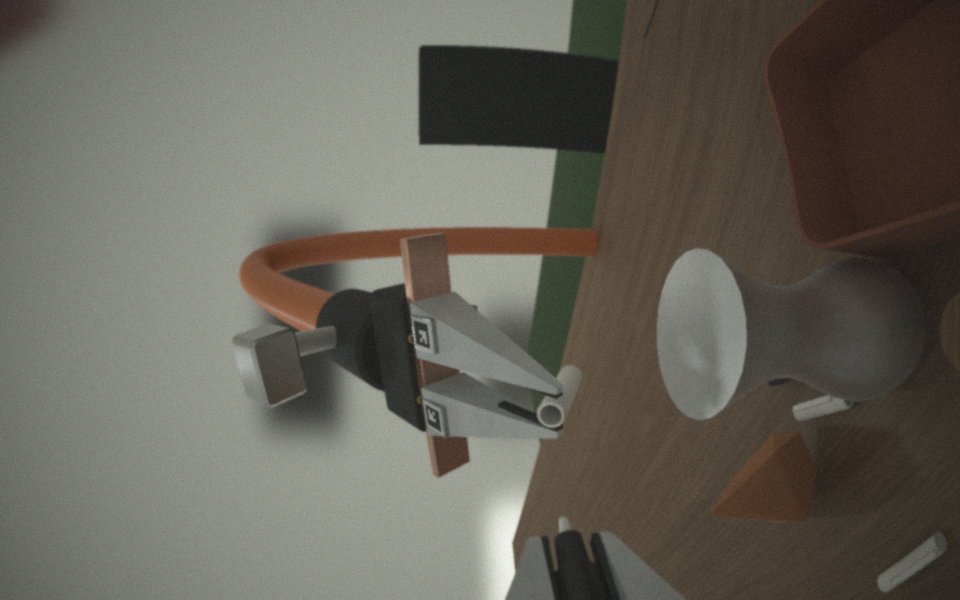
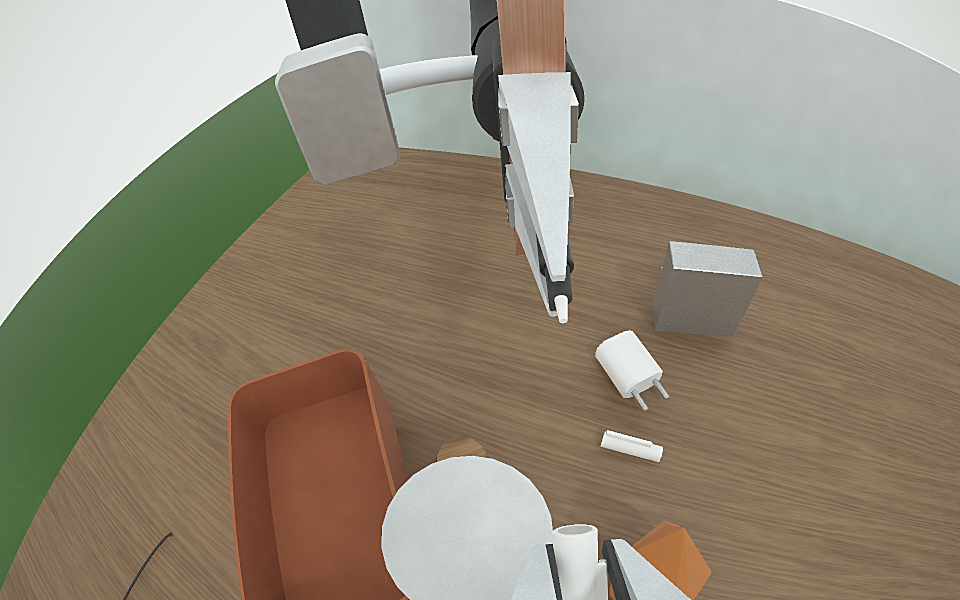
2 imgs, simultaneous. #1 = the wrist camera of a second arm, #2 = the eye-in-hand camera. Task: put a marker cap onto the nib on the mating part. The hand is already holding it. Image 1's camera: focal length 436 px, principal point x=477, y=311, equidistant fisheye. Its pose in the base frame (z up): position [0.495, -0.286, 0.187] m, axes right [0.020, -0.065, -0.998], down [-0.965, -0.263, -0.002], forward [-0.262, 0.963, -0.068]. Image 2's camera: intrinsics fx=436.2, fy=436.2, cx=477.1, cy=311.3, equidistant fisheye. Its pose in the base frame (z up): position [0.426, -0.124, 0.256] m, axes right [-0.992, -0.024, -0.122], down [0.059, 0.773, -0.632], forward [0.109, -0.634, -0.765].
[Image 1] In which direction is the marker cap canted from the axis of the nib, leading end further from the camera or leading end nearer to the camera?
nearer
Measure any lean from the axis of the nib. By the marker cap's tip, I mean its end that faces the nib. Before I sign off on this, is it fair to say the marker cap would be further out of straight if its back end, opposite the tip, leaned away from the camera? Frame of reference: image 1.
Yes
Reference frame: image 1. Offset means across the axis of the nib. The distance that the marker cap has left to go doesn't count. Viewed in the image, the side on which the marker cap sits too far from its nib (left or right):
Right
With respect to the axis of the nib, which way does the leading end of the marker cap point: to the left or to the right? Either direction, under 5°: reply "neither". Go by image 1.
left
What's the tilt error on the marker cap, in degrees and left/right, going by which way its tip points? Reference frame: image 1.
20° left
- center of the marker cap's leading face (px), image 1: x=550, y=415
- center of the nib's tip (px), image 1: x=563, y=519
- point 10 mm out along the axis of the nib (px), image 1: x=557, y=496
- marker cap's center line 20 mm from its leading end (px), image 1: x=561, y=394
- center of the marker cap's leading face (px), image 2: x=574, y=529
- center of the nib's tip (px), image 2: x=563, y=320
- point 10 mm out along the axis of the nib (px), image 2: x=566, y=351
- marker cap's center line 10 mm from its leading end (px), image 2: x=576, y=567
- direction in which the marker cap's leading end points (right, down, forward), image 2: [-0.05, -0.97, 0.25]
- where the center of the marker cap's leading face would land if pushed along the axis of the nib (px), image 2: x=559, y=330
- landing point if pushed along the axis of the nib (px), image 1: x=581, y=516
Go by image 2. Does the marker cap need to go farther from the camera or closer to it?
Closer to the camera, by 5 mm.
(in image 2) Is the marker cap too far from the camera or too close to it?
Too far from the camera, by 5 mm.
